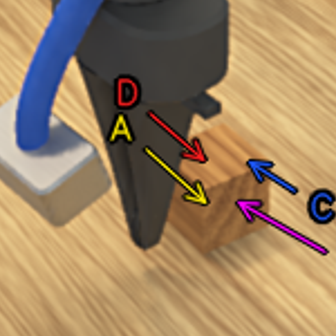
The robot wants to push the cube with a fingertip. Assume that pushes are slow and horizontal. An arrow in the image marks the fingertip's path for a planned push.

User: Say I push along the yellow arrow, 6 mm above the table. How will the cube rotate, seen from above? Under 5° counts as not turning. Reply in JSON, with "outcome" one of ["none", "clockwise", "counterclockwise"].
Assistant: {"outcome": "none"}
